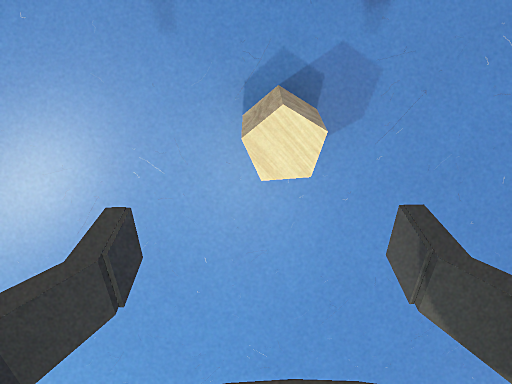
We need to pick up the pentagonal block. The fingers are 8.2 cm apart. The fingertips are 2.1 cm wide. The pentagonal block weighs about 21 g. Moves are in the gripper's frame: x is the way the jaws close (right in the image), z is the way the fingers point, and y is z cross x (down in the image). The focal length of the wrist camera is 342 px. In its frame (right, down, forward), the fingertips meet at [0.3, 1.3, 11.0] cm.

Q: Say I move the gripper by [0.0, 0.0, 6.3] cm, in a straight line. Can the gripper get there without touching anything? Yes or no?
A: Yes

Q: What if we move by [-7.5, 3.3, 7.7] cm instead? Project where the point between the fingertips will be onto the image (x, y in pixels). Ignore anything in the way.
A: [127, 192]

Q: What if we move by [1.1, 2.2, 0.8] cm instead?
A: [291, 263]

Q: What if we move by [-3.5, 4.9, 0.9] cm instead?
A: [180, 311]

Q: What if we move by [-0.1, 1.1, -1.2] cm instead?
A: [264, 284]
